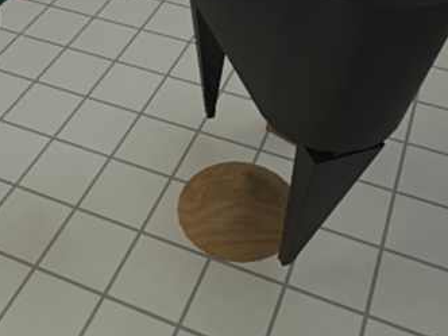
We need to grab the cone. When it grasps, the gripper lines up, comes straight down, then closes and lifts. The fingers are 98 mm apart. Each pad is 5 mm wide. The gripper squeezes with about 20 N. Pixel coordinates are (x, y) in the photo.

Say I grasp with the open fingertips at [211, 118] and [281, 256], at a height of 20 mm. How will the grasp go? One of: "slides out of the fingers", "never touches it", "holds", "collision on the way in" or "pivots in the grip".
slides out of the fingers
